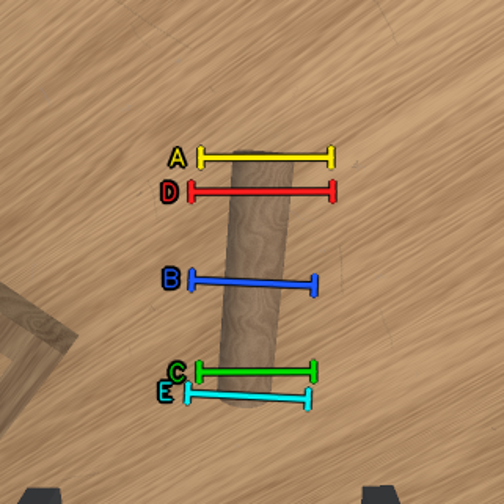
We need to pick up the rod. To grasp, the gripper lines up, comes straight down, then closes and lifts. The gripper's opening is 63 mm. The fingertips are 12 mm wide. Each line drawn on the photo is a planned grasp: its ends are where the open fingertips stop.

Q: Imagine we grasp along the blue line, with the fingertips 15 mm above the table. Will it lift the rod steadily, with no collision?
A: Yes
